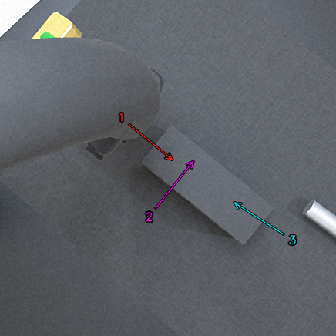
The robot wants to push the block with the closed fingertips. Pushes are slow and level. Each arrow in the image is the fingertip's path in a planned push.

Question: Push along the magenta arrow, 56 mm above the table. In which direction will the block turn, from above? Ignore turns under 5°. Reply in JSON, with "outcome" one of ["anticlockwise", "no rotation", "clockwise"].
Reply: {"outcome": "clockwise"}
